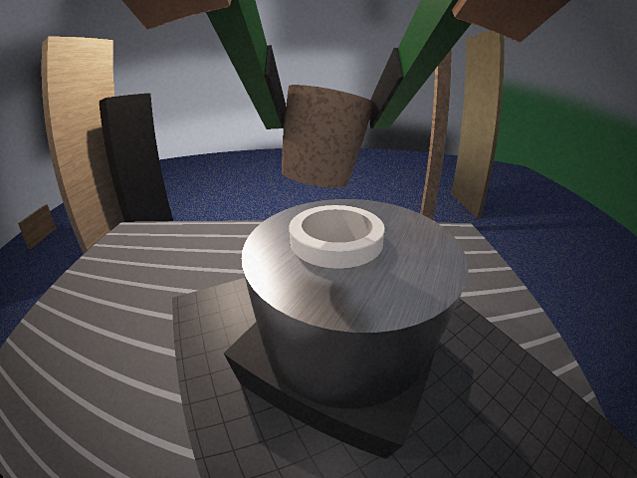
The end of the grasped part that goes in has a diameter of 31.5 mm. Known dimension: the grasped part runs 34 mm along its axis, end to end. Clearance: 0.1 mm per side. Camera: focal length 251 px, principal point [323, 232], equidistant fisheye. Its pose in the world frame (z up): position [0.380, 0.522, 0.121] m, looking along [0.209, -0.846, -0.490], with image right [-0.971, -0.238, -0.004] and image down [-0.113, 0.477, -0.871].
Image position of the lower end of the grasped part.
[314, 176]
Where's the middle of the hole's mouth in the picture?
[337, 223]
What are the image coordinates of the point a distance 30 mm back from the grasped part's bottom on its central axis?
[329, 104]
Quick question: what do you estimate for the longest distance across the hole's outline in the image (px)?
71 px
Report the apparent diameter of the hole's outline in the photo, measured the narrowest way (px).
33 px
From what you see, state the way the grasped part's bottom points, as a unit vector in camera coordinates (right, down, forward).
[-0.19, 0.88, 0.44]
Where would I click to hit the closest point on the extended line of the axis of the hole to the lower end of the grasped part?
[338, 176]
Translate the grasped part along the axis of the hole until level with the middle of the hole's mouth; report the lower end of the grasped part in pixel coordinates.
[315, 223]
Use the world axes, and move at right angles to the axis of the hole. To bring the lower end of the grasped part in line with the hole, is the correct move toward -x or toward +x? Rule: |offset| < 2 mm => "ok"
-x
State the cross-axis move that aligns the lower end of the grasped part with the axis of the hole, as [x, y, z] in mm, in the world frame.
[-9.4, -2.1, 0.0]
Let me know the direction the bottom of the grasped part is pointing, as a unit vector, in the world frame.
[0.18, 0.09, -0.98]
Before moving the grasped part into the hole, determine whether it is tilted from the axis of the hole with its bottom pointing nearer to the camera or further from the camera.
Nearer
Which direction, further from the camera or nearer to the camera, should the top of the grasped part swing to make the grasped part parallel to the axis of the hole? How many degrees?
Nearer, 3°
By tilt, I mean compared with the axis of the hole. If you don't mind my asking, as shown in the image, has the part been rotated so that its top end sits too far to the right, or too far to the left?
Its top end sits 11° too far to the right.
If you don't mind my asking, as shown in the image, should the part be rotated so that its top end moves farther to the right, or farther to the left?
Its top end should move 11° farther to the left.
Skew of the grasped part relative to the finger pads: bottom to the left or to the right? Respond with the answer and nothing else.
Left
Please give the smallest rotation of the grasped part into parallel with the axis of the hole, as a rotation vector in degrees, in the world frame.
[-5, 10, 0]
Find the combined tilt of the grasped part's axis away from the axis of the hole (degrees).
12°
